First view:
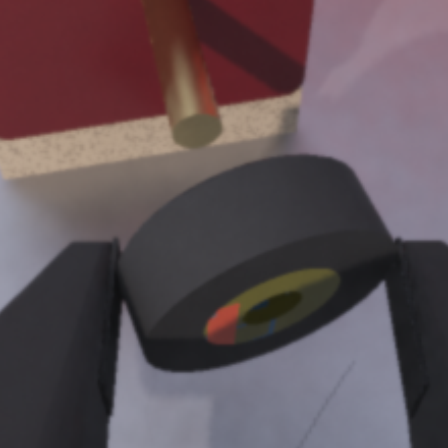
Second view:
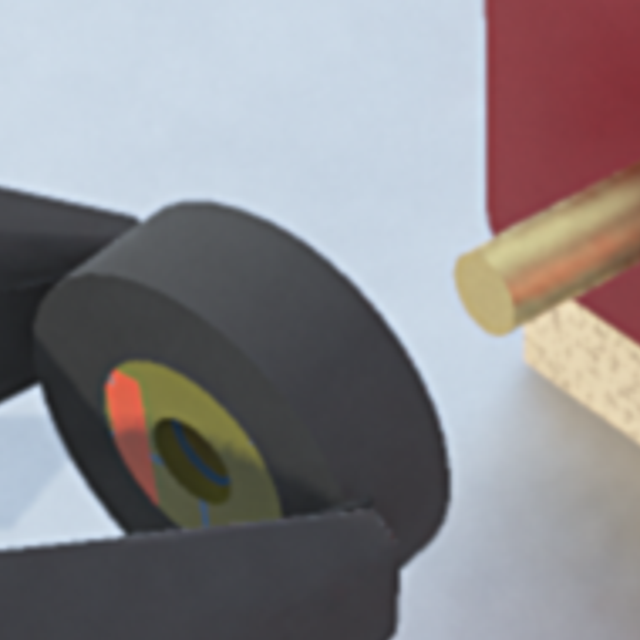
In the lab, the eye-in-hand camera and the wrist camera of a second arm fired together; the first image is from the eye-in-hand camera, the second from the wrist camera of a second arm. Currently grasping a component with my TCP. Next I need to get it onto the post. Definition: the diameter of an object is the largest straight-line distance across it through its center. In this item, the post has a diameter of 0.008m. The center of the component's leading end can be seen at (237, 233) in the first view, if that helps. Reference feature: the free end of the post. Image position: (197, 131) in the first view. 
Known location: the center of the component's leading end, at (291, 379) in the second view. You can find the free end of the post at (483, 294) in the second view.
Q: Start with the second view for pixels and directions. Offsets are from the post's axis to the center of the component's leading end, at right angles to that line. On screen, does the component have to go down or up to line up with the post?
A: Down

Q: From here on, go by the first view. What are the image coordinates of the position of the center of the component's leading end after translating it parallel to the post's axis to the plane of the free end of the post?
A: (206, 114)

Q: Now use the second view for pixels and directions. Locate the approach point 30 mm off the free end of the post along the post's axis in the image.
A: (201, 445)

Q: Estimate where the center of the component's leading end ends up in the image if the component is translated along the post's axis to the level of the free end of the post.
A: (495, 271)

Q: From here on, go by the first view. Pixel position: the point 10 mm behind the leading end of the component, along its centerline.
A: (267, 296)

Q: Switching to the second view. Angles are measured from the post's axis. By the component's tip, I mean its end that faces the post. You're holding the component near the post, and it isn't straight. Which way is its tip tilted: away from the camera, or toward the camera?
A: away

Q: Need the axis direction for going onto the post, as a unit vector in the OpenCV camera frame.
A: [0.73, -0.39, 0.56]

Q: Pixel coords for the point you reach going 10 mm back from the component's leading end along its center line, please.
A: (207, 448)

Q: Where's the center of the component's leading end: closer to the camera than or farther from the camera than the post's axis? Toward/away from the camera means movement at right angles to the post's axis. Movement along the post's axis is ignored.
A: closer

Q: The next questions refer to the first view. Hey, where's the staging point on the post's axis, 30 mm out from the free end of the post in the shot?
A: (239, 299)

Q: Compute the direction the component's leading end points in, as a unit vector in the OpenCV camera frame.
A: [-0.35, -0.81, 0.47]

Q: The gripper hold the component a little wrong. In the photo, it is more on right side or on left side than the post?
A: Right side

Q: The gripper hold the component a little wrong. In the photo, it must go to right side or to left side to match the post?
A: Left side
